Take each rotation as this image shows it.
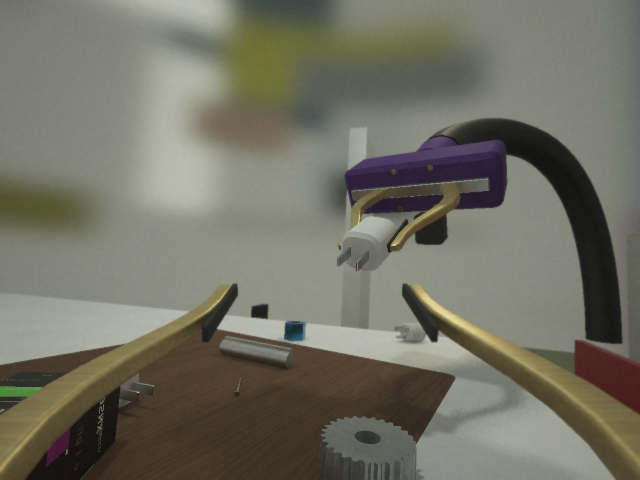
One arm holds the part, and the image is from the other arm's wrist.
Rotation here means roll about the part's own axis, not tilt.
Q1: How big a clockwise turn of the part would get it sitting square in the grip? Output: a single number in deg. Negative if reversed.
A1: -11.1
